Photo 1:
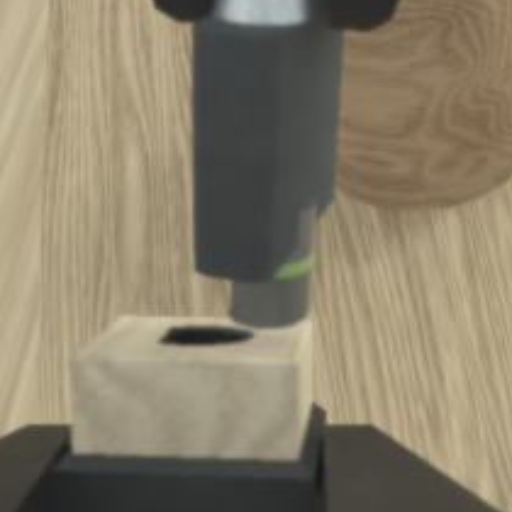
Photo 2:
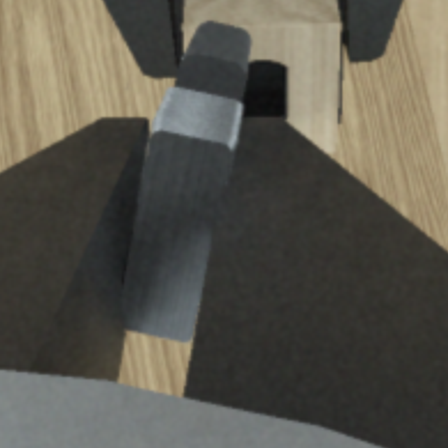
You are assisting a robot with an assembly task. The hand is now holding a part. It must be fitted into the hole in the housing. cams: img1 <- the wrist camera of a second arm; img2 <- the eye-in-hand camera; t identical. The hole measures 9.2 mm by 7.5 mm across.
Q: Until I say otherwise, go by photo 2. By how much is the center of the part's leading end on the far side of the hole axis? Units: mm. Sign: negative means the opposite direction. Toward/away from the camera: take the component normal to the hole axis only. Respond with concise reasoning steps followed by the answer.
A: Photo 2: tip at [212, 93], hole at [262, 93]
Photo 1: tip at [266, 309], hole at [199, 335]
Let g be the gap along the axis, d the offset away from photo 2's camera, and s the offset to the right in photo 2
s ≈ -6.4 mm
In photo 2 it looks -0.3 mm out along the axis: 0.52 g + 0.85 d + 0.04 s = -0.3
In photo 1 it looks 2.3 mm out along the axis: 0.98 g + 0.19 d + 0.03 s = 2.3
Solving: g = 2.9 mm, d = -1.8 mm
=> -1.8
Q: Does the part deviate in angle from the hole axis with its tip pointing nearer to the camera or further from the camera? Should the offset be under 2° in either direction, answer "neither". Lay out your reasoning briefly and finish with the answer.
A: Tip at [212, 93]
30 mm back along its center line: [192, 167]
If it were straight, that would be at [210, 244]
The difference has a component of 69.7 px nearer to the camera
At about 7.83 px/mm, that's 69.7 / 7.83 = 8.9 mm
Its tail end leans asin(8.9 / 30) = 17° that way, so its tip points further from the camera
=> Further
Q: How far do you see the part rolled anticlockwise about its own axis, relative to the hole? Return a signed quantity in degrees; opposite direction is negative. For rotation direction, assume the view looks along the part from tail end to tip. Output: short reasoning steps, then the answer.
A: Across its tip, its midline runs from [189, 88] to [236, 98]
Matched to the hole, that would run from [188, 93] to [236, 93]
So it's rolled about 13° clockwise
=> -13
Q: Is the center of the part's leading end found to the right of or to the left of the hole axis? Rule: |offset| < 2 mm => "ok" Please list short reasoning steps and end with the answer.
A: Tip at [212, 93], hole at [262, 93]
Gap along the axis ≈ 2.9 mm
Pushed straight in, it lands at [212, 82]
Its miss has a component of 49.7 px to the left
Scale that way ≈ 7.8 px/mm
Offset = 49.7 / 7.8 = 6.4 mm
=> Left
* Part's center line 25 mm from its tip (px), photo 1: [274, 36]
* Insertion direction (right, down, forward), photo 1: [-0.01, 0.97, 0.23]
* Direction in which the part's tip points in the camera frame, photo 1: [-0.04, 0.86, 0.51]
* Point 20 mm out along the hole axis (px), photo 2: [267, 185]
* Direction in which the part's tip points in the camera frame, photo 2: [0.02, -0.26, 0.97]
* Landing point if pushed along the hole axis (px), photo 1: [266, 340]
